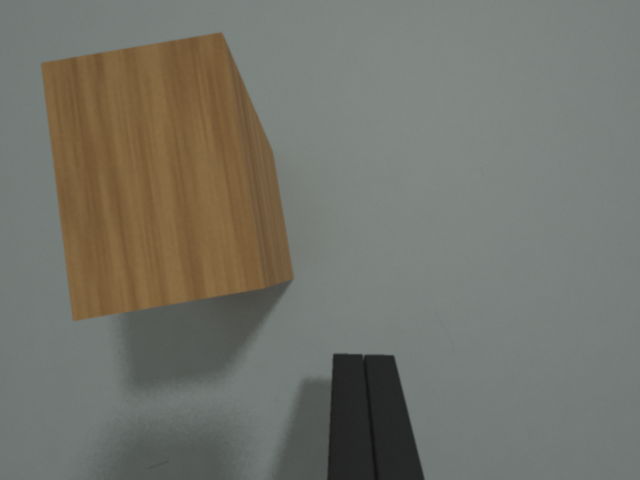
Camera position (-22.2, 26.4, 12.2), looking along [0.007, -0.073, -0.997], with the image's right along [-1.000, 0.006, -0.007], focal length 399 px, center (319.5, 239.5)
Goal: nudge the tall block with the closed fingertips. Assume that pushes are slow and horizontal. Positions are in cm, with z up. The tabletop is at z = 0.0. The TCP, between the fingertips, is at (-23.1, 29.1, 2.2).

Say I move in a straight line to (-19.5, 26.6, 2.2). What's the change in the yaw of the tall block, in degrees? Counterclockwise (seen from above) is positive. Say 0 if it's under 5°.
-11
